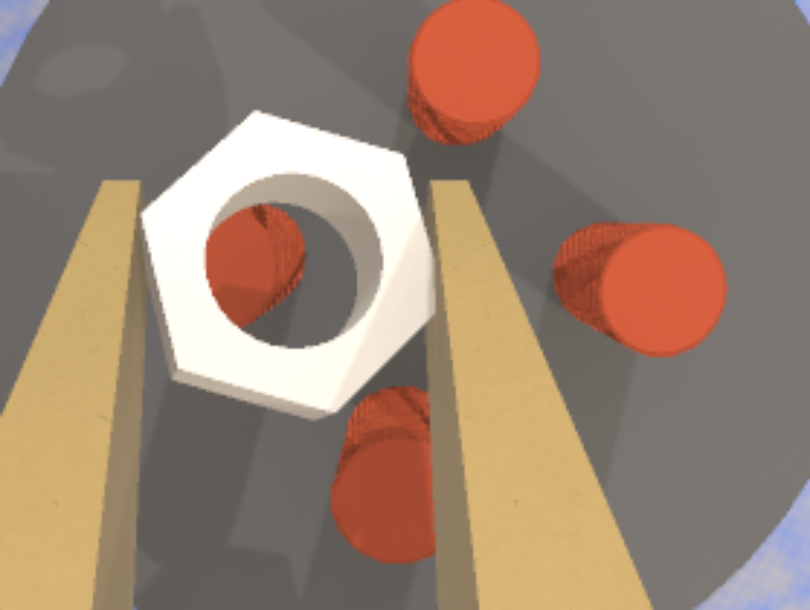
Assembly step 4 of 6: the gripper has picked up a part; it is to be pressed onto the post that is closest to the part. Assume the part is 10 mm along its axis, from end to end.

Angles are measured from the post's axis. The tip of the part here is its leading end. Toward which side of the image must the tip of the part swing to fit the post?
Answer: Right

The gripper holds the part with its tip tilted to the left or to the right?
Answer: The tip is tilted to the left.

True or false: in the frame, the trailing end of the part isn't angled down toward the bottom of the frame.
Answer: True

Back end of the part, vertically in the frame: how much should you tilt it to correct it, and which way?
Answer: 11°, down

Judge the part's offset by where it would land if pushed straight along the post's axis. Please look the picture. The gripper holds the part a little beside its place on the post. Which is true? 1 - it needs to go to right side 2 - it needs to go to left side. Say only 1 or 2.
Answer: 2

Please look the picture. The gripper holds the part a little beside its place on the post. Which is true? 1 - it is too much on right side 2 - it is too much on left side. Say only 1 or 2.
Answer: 1
